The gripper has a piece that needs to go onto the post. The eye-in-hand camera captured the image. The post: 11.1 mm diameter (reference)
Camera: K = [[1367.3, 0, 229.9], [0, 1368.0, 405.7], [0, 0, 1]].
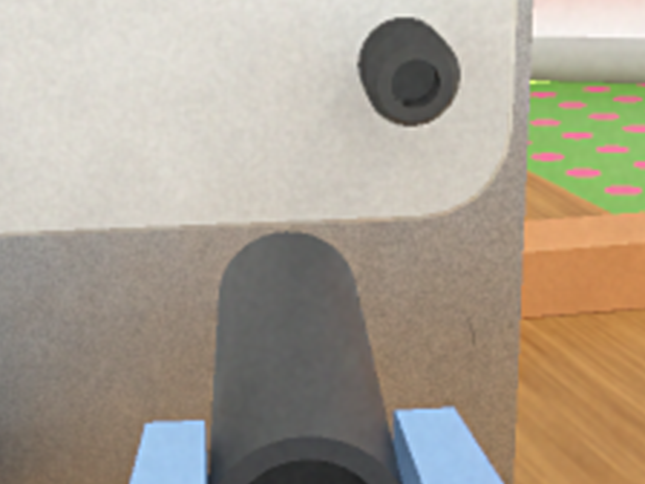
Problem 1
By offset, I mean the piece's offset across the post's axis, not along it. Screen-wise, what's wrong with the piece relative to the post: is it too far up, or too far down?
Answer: It's too far down on the screen.

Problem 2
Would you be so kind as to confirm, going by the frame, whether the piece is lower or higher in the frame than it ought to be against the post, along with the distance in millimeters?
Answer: Lower, 20 mm

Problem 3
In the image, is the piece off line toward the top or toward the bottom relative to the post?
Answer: Toward the bottom

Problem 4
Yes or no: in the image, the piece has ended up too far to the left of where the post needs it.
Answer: Yes

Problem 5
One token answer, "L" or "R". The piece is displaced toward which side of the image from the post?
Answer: L

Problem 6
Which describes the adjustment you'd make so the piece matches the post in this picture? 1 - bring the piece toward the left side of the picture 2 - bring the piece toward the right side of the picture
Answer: 2
